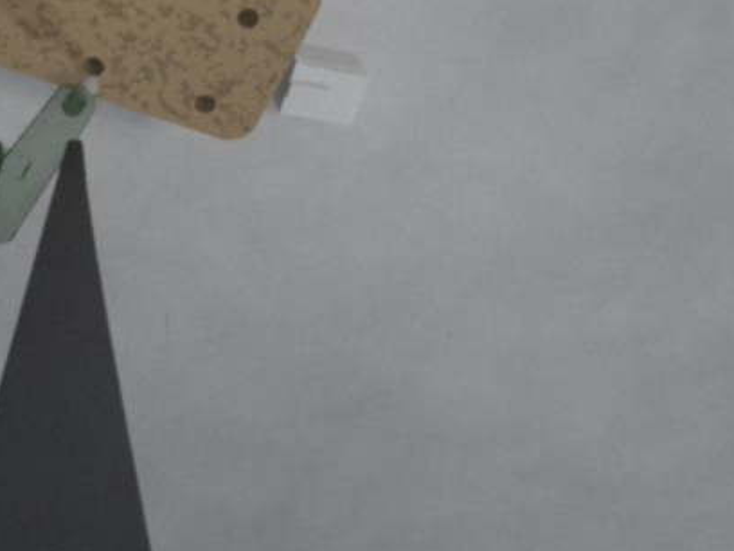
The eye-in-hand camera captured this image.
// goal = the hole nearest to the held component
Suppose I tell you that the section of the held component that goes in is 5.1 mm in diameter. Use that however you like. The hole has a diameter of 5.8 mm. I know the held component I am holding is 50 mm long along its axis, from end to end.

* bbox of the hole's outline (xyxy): [82, 57, 103, 76]
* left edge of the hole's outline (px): (82, 64)

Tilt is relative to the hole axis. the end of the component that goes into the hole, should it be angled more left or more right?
left

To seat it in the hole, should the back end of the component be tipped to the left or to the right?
right

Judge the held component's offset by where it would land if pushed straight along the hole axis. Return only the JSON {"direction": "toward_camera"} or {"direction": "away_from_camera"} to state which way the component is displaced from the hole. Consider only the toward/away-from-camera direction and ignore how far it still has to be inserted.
{"direction": "away_from_camera"}
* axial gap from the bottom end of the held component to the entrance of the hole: 4.4 mm
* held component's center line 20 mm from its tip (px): (57, 126)
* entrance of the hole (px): (93, 67)
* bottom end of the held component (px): (90, 81)
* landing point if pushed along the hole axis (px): (92, 72)
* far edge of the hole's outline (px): (90, 76)
